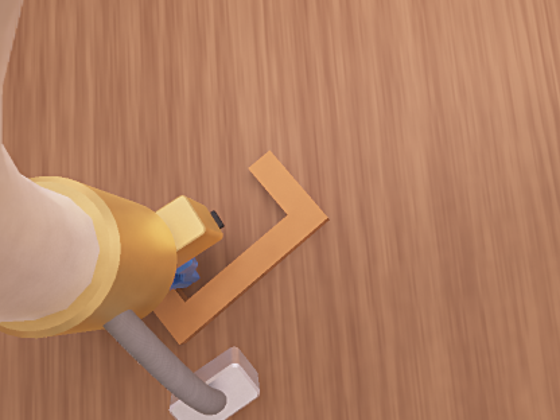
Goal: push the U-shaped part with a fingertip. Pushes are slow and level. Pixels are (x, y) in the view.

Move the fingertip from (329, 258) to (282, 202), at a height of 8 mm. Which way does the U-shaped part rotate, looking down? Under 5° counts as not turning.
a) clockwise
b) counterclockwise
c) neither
b
